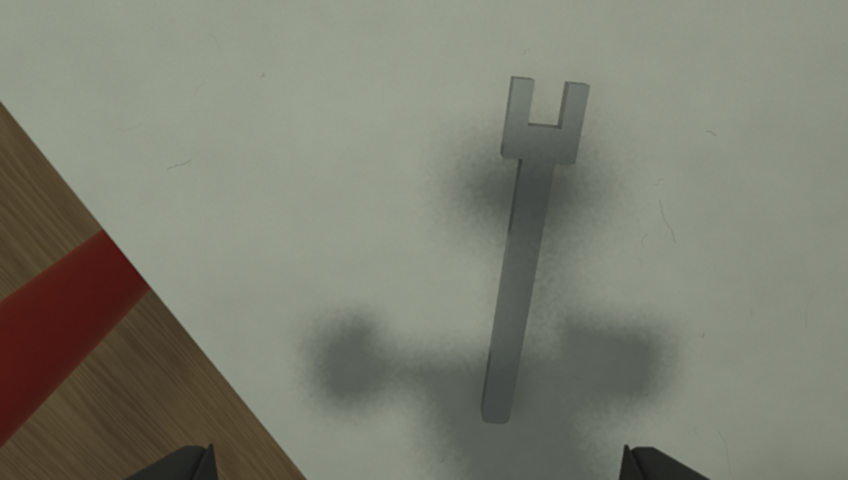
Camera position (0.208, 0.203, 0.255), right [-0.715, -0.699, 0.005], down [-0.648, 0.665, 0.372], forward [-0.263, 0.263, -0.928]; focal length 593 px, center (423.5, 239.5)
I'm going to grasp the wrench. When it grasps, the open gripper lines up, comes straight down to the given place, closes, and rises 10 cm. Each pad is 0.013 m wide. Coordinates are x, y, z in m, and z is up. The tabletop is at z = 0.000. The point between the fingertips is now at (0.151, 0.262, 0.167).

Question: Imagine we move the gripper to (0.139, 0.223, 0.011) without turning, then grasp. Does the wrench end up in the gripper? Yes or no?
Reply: No

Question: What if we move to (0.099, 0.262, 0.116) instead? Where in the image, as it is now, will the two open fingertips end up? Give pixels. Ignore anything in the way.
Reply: (417, 441) and (678, 441)

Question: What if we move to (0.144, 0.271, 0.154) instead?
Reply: (236, 468) and (589, 469)

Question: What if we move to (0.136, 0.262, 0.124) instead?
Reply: (314, 382) and (604, 383)

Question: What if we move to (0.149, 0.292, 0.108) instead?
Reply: (226, 384) and (483, 385)
